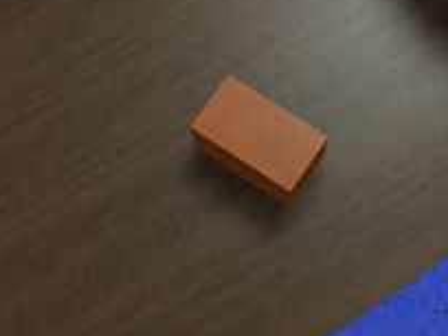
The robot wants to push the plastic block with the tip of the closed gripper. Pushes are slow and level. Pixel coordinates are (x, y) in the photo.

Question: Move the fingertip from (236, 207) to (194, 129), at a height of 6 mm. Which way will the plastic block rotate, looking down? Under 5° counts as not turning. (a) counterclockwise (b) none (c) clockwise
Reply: c

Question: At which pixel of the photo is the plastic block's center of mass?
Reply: (259, 141)
